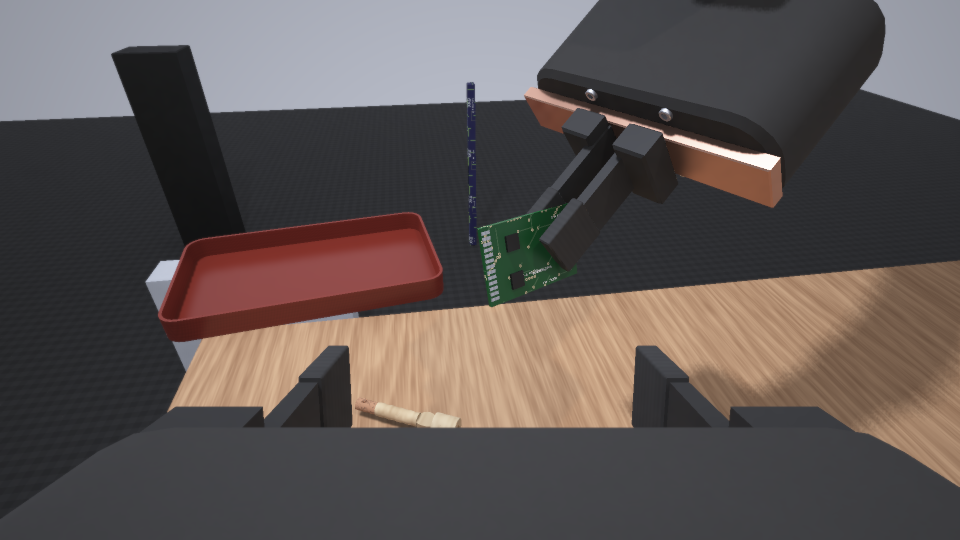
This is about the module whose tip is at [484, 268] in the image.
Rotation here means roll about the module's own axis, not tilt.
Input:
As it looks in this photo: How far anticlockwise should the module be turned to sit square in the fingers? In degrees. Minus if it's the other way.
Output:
-19
